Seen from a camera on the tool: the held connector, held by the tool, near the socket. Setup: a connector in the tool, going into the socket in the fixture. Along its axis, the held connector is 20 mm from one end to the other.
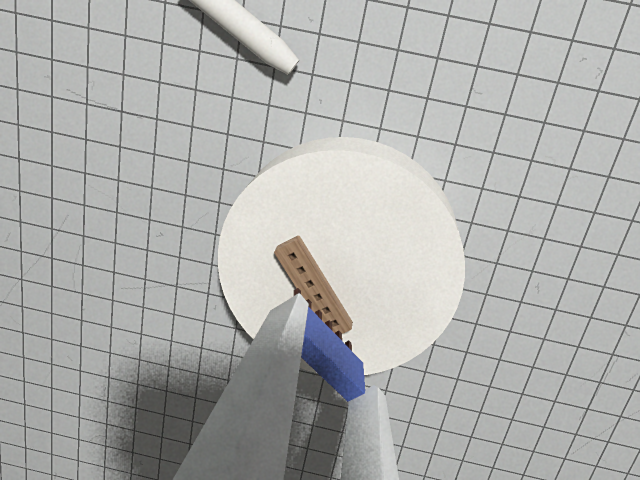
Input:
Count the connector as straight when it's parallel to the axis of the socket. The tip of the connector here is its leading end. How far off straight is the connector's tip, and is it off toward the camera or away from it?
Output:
10°, toward the camera
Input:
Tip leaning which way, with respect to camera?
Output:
Toward the camera.
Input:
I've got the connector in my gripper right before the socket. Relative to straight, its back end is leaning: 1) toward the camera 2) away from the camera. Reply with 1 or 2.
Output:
2
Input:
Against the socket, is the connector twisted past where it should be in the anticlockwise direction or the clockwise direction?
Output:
anticlockwise
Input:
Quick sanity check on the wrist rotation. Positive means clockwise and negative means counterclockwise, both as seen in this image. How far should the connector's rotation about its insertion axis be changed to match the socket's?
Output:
6°
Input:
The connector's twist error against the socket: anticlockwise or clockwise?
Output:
The twist error is anticlockwise.
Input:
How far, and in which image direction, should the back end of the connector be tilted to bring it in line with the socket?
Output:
9° to the left
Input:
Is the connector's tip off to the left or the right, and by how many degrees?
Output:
The left, 9°
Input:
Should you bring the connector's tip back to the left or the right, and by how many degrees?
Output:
The right, 9°
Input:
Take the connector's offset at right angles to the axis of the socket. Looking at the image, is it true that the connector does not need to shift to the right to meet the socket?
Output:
Yes
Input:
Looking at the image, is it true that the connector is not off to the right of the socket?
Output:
No
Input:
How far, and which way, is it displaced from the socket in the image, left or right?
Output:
4.9 mm right
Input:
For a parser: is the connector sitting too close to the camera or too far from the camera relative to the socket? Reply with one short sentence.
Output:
It is too far from the camera.
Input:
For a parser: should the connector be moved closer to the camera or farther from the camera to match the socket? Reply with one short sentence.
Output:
It should be moved closer to the camera.
